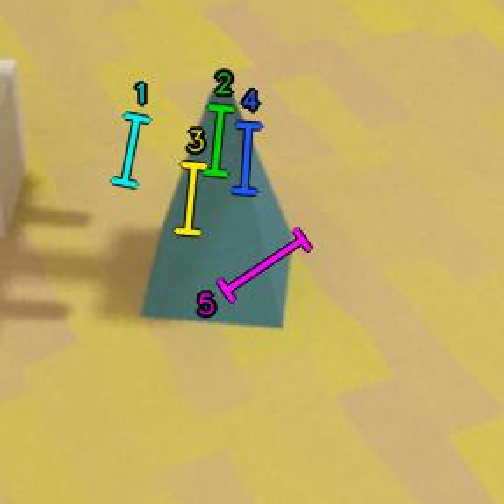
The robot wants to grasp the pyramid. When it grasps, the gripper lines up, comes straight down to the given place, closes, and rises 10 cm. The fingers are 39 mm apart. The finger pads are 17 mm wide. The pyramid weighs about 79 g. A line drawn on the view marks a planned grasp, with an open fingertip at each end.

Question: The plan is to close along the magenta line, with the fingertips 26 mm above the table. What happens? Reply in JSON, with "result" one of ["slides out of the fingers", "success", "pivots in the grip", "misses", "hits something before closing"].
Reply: {"result": "slides out of the fingers"}
